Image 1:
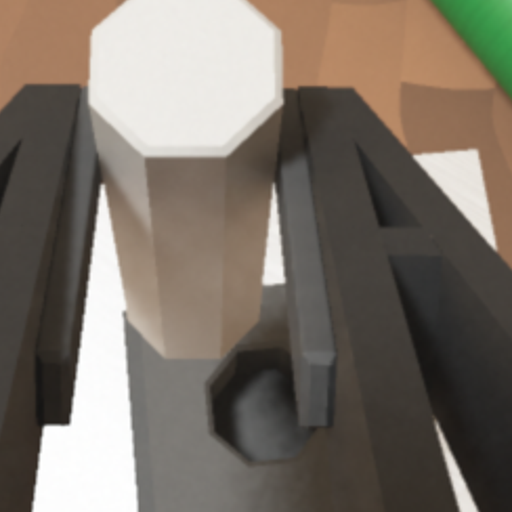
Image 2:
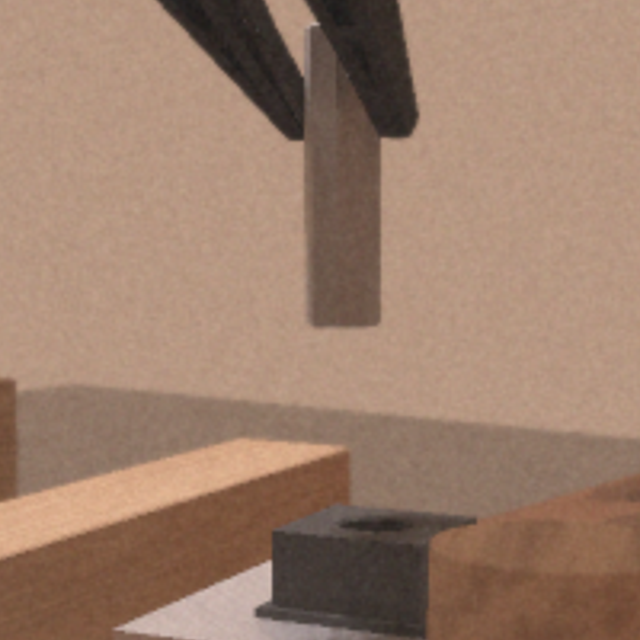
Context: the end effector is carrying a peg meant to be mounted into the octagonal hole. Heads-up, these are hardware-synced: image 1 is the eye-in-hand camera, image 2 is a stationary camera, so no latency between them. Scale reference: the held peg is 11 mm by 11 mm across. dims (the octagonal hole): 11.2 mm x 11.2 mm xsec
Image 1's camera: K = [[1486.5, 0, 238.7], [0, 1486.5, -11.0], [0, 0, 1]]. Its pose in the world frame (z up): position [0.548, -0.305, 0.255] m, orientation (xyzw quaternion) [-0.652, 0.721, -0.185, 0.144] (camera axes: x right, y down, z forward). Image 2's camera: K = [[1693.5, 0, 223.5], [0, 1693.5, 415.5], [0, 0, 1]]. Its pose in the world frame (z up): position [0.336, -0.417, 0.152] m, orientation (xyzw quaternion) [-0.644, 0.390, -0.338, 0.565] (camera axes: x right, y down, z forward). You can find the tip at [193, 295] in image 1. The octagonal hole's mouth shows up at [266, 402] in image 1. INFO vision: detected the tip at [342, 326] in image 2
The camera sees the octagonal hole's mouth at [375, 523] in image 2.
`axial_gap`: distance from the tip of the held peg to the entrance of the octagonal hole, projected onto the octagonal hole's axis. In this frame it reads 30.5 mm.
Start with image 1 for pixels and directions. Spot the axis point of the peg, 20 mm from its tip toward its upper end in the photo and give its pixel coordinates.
[191, 217]
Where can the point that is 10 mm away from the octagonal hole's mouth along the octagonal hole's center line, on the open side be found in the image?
[271, 380]
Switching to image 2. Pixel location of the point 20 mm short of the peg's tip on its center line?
[342, 198]
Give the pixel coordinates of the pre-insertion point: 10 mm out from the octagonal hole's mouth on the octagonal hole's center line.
[376, 460]
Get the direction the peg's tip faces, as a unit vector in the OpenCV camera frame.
[0.01, 0.99, 0.11]
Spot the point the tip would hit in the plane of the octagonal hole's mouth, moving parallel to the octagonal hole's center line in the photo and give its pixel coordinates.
[341, 515]
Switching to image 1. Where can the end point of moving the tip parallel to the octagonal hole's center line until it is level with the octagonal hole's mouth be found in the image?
[191, 375]
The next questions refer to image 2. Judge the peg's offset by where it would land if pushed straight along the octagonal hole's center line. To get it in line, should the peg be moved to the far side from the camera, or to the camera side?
To the camera side, 6.1 mm.
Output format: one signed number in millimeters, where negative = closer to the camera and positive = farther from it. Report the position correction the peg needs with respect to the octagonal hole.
-6.1
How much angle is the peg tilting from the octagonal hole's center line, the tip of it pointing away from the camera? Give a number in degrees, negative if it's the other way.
-1
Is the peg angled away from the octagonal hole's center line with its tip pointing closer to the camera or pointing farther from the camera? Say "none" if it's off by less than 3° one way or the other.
none
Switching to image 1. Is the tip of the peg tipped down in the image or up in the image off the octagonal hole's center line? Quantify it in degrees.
1° down
